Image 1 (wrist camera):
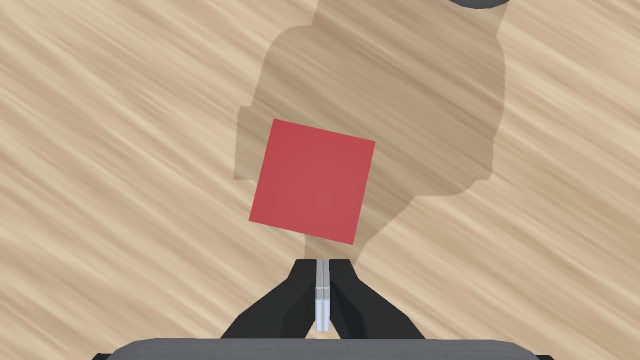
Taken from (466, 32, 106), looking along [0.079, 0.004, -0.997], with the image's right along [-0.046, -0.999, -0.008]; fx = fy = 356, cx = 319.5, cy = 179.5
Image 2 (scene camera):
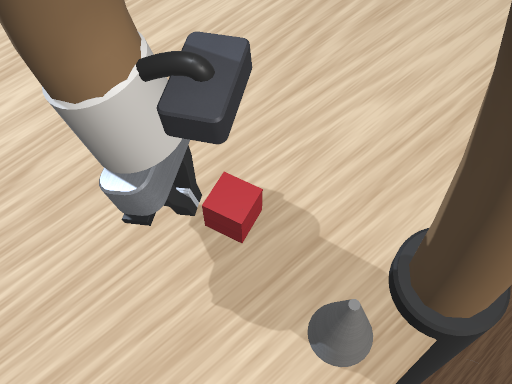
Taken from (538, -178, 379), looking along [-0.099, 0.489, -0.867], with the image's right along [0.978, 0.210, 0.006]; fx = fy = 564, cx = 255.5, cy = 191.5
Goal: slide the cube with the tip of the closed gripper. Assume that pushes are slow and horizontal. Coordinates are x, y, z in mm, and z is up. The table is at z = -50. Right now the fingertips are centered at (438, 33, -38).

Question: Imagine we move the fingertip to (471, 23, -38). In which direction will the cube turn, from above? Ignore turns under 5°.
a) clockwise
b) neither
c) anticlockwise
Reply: c
